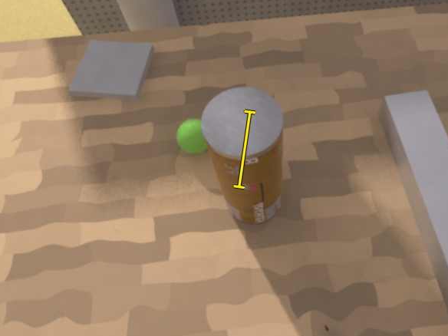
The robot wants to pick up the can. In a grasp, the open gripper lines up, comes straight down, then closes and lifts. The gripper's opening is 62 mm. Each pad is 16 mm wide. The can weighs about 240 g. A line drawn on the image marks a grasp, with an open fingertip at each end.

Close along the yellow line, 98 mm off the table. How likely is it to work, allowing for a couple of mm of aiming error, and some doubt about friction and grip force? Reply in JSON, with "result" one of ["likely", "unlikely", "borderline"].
{"result": "likely"}
